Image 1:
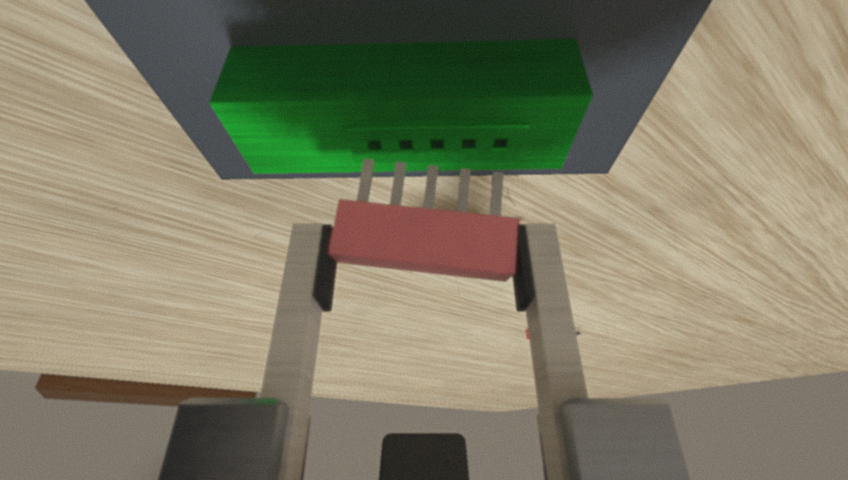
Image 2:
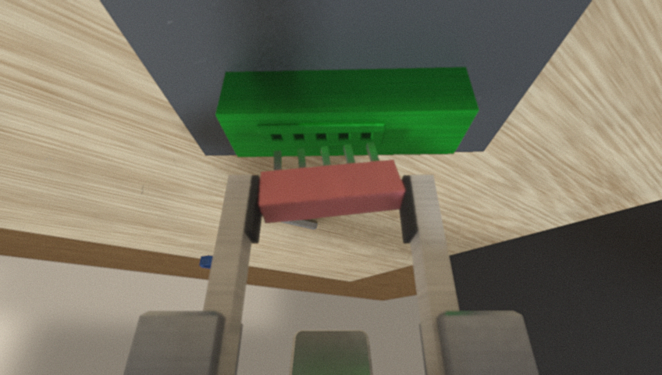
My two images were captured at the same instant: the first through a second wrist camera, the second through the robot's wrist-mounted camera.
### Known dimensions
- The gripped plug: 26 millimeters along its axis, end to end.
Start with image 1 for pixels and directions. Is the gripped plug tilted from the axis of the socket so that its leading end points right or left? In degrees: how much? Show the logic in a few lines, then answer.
Leading end at [433, 167]
20 mm back along its center line: [423, 245]
If it were straight, that would be at [434, 238]
The difference has a component of 11.0 px left
At about 4.39 px/mm, that's 11.0 / 4.39 = 2.5 mm
Its rear end leans asin(2.5 / 20) = 7° that way, so its leading end points right
So: Right, 7 deg
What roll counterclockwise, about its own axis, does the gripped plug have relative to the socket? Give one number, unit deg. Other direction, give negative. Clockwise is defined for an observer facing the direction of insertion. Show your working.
Across its leading end, its midline runs from [364, 161] to [502, 175]
Matched to the socket, that would run from [364, 161] to [503, 174]
So it's rolled about 1° clockwise
So: -1
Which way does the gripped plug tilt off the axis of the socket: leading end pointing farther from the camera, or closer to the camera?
Closer
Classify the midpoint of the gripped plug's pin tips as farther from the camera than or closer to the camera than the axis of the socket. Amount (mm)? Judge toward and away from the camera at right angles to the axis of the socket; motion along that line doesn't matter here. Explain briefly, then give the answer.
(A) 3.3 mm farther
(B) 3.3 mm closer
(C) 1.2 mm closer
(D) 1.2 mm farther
Image 1: leading end at [433, 167], socket at [436, 145]
Image 2: leading end at [324, 149], socket at [321, 137]
Let g be the gap along the axis, d the offset away from image 1's camera, and s the offset to the right in image 1
s ≈ -1.0 mm
In image 1 it looks 5.3 mm out along the axis: 0.73 g + 0.68 d = 5.3
In image 2 it looks 4.1 mm out along the axis: 0.79 g - 0.61 d + 0.05 s = 4.1
Solving: g = 6.2 mm, d = 1.2 mm
So: D
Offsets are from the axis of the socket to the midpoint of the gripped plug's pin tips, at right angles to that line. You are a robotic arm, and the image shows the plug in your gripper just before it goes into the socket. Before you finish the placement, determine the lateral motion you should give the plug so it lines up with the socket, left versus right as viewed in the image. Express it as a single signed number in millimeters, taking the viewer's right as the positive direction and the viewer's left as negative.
+1.0 mm
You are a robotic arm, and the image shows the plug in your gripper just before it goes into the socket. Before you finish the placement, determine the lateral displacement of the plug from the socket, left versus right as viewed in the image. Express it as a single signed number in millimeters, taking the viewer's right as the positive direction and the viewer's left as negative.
-1.0 mm
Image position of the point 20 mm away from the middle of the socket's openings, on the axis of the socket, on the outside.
[438, 212]
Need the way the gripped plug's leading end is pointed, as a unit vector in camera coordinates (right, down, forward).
[0.12, -0.95, 0.28]
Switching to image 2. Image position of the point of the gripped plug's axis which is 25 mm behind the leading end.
[333, 206]
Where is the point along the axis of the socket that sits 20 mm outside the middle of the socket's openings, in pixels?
[320, 186]
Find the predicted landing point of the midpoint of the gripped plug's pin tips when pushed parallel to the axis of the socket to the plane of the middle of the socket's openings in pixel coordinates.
[324, 134]
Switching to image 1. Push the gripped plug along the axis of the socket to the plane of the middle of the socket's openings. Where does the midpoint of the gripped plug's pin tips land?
[432, 149]
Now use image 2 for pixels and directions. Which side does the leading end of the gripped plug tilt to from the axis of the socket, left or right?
Left
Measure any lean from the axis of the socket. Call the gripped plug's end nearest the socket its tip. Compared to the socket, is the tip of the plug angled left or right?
Left.
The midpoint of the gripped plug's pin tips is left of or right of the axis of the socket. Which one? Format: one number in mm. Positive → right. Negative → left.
1.0
